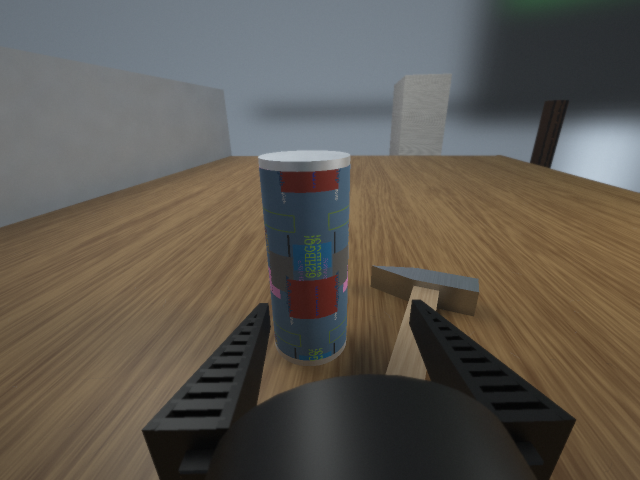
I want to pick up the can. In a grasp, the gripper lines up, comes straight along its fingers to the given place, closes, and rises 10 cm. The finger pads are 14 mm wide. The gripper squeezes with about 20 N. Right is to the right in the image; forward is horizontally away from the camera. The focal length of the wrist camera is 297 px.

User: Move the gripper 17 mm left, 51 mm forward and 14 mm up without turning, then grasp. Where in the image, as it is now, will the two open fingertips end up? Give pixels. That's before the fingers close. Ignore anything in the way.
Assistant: (253, 247) and (362, 244)

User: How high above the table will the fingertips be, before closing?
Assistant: 79 mm

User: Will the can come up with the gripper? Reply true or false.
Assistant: true
